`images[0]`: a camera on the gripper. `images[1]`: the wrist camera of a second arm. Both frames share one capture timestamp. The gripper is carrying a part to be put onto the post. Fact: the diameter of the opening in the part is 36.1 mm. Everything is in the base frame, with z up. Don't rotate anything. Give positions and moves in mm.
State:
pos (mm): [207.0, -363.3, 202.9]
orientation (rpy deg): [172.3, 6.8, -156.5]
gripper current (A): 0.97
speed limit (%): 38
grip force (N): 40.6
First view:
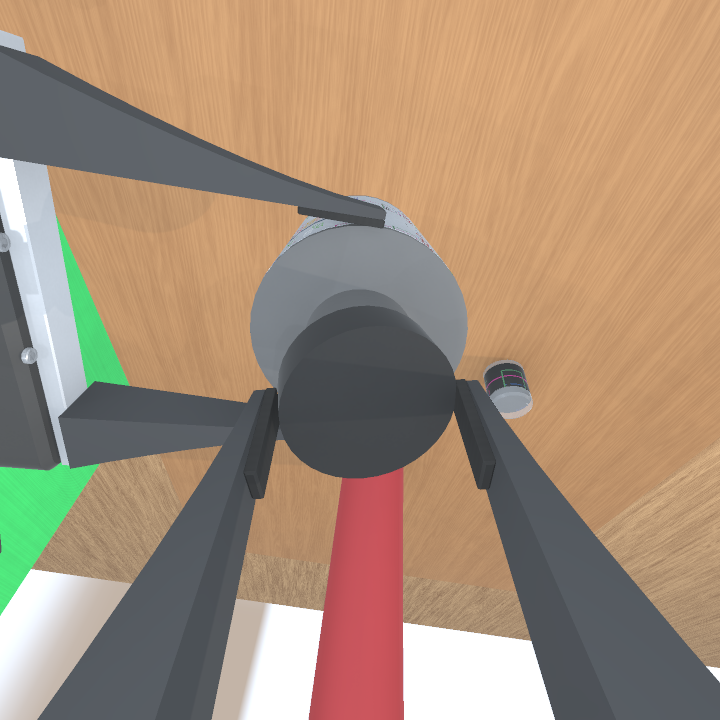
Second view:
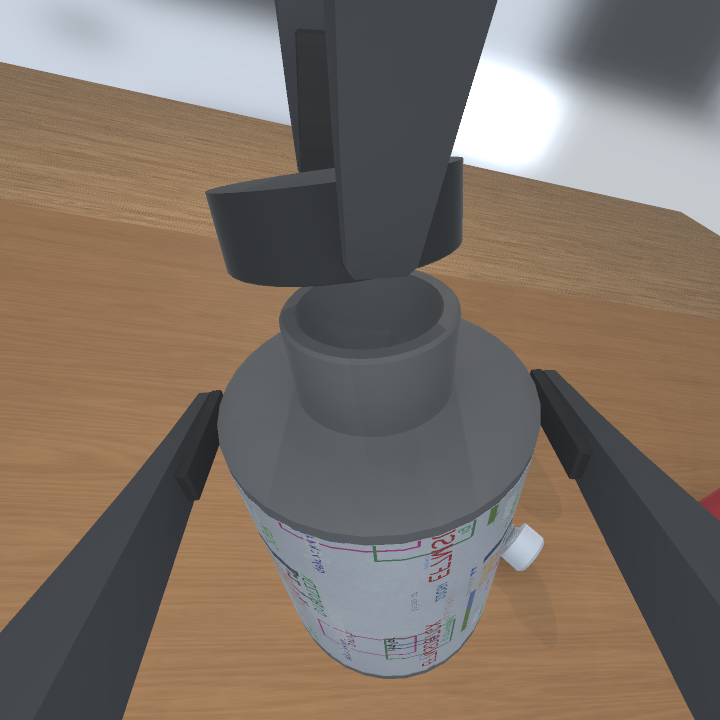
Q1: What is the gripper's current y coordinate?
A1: -363.3

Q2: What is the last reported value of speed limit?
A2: 38%

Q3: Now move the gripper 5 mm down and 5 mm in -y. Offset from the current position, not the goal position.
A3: [0.0, -5.0, -5.0]
